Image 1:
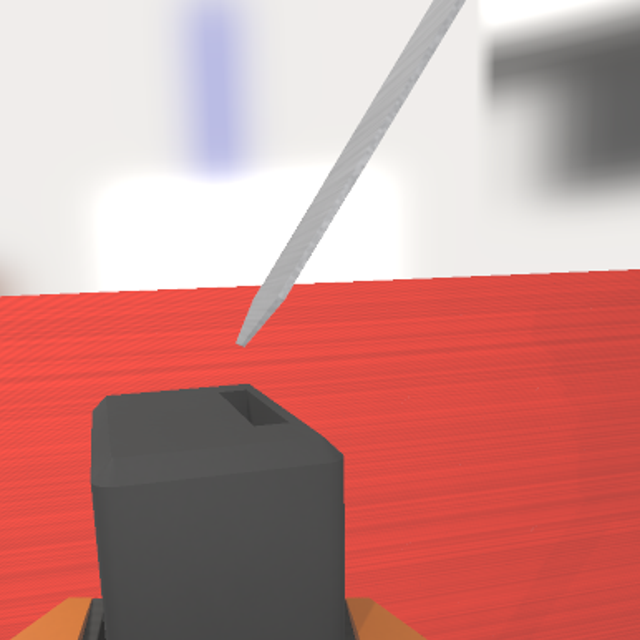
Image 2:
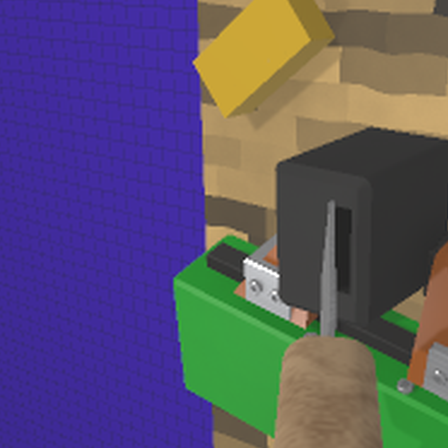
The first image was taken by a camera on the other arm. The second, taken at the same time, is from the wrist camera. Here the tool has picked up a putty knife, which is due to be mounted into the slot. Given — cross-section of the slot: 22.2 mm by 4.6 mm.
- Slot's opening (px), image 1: (249, 405)
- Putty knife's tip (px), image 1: (239, 345)
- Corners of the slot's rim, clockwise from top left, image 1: (218, 392), (246, 389), (289, 422), (254, 426)
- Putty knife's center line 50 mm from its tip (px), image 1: (415, 53)
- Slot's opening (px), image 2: (342, 251)
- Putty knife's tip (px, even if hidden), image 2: (327, 228)
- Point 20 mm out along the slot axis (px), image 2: (293, 278)
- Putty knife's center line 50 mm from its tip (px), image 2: (327, 322)
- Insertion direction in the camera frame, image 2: [0.59, -0.36, 0.72]
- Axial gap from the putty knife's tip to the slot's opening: 8 mm
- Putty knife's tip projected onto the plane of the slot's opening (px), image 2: (346, 219)
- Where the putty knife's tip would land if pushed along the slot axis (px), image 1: (241, 394)

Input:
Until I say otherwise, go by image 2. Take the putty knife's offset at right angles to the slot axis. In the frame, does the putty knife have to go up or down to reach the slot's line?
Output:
It has to go down in the frame.

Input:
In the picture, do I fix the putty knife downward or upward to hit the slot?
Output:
Fix it downward in the picture.

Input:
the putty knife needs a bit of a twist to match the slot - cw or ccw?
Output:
ccw

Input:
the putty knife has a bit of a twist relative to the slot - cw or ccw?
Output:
cw

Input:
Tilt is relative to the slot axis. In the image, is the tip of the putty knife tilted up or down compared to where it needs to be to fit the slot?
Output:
up

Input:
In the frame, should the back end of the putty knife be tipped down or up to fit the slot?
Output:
up

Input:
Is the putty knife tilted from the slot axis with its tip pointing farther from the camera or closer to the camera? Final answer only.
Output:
Farther

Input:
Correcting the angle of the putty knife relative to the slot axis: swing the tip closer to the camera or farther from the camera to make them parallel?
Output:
Closer

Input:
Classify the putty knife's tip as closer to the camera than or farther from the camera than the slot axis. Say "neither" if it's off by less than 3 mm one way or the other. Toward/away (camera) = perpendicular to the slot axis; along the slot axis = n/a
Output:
Closer

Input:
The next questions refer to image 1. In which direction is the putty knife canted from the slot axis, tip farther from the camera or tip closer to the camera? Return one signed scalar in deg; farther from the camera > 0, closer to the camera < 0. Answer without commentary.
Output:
-10
